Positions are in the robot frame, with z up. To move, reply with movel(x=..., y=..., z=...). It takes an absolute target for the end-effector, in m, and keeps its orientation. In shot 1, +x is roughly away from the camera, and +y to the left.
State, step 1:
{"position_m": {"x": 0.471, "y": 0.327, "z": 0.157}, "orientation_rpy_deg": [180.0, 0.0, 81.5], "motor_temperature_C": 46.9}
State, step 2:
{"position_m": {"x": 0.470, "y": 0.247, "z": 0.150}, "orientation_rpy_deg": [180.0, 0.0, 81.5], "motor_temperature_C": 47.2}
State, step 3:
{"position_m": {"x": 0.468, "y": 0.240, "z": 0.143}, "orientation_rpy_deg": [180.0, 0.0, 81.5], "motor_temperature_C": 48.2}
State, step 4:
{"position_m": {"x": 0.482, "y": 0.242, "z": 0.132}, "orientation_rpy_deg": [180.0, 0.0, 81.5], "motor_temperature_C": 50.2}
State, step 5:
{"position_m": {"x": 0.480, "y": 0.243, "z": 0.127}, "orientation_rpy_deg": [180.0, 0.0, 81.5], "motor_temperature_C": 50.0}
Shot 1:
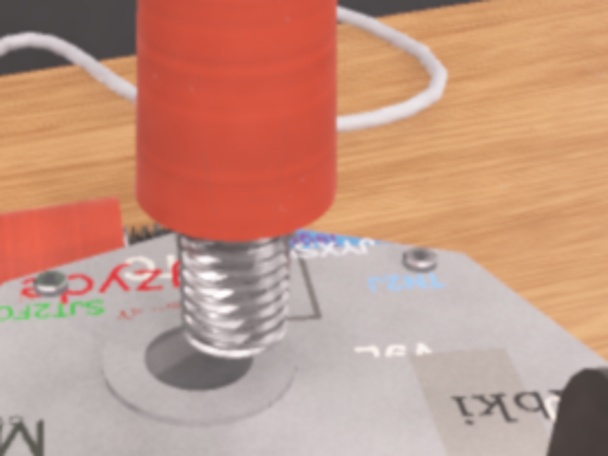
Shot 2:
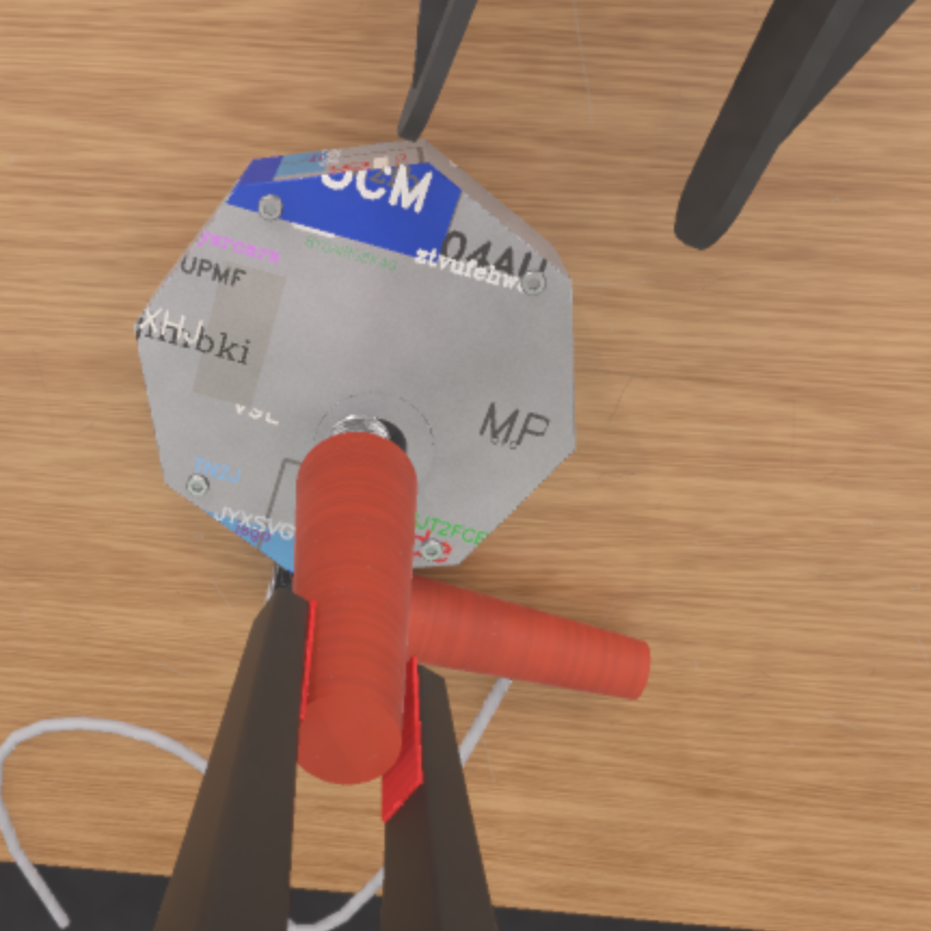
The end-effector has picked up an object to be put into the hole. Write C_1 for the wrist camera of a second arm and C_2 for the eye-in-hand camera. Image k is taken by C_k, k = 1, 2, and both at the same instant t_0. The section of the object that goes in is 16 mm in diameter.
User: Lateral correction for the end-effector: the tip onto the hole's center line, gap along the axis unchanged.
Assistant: movel(x=0.483, y=0.248, z=0.127)
